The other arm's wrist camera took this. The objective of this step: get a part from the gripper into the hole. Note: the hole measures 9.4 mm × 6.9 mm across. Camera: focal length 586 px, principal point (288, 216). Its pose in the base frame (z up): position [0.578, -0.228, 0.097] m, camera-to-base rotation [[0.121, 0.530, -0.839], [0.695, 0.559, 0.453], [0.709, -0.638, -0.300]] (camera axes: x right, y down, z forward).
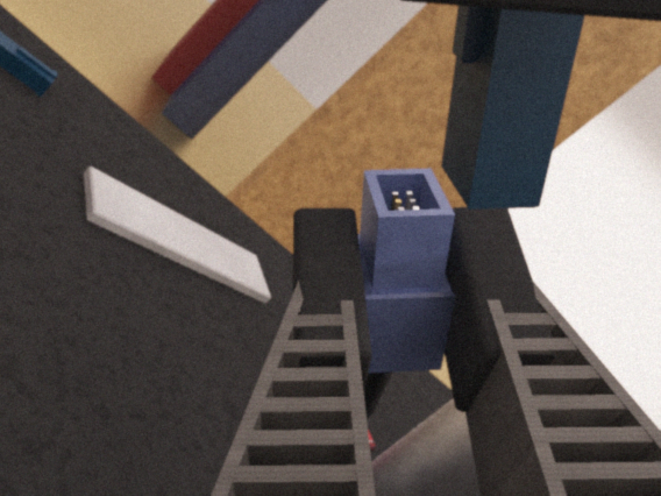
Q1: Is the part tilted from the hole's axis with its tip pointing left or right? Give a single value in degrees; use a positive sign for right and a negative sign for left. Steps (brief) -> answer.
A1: Tip at (486, 188)
10 mm back along its center line: (505, 86)
If it were straight, that would be at (506, 88)
The difference has a component of 1.7 px left
At about 12.05 px/mm, that's 1.7 / 12.05 = 0.1 mm
Its tail end leans asin(0.1 / 10) = 1° that way, so its tip points right
=> 1
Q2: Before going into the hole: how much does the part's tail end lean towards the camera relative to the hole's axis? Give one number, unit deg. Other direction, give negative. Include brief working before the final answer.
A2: If it were straight, the part would be seen about 61° from end-on
It's seen about 65° from end-on
Its tail end leans 65 - 61 = 4° away from the camera, so its tip points towards the camera
=> -4
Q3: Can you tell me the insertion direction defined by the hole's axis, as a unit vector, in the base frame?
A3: [-0.02, 0.72, -0.69]
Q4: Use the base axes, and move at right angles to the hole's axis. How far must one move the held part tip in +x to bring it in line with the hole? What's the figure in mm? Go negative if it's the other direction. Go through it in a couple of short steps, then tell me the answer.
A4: Move right ≈ -8.6 mm, along [0.40, 0.64, 0.66]
Move away from the camera ≈ 17.8 mm, along [-0.92, 0.26, 0.30]
x: -8.6 × 0.4 + 17.8 × -0.92 = -19.8 mm
=> -19.8
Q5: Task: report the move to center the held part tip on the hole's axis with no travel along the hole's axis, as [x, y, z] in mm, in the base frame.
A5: [-19.8, -0.8, -0.4]
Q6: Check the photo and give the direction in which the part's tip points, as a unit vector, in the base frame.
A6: [0.05, 0.71, -0.70]
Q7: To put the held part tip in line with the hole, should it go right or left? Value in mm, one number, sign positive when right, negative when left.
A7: -8.6
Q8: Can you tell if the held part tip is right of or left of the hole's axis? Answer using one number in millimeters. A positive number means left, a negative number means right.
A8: -8.6
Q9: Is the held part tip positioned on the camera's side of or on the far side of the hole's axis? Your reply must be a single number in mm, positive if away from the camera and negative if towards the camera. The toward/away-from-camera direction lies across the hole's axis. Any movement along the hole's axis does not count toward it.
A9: -17.8
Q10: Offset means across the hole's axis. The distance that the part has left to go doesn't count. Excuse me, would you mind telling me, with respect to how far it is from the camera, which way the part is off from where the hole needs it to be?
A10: Too near the camera
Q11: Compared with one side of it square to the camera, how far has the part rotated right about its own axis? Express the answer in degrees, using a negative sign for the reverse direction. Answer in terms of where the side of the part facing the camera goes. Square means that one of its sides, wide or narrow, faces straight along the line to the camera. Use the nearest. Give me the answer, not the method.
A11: 23
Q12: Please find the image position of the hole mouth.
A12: (406, 191)
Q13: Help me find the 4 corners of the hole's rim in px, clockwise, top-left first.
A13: (375, 174), (423, 173), (440, 208), (387, 210)
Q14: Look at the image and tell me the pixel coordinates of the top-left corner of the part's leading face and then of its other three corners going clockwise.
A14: (440, 168), (503, 167), (539, 209), (467, 211)
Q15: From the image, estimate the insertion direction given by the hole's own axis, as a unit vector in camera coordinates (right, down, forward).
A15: [0.01, 0.84, 0.55]
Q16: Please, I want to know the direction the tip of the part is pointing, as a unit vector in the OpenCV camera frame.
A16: [0.00, 0.87, 0.49]
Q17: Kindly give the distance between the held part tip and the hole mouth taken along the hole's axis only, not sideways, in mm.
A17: 12.0
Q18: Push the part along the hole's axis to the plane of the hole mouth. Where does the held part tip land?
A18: (467, 284)
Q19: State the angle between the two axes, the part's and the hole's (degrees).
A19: 4
